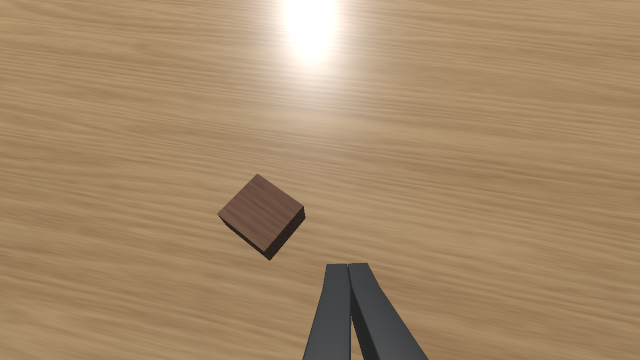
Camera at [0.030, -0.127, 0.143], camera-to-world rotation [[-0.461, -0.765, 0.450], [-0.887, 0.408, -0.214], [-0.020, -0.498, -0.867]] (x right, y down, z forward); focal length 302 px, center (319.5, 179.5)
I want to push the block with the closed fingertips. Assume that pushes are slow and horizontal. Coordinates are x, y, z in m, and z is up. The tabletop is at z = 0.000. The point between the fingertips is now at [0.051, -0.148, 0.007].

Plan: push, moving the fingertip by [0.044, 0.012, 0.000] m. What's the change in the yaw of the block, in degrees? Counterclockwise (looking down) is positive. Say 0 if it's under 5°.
33

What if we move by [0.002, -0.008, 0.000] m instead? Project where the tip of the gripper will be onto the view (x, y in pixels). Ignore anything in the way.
[360, 266]

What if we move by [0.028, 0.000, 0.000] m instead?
[317, 224]

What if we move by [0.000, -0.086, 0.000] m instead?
[497, 195]

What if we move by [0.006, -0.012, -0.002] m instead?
[363, 255]
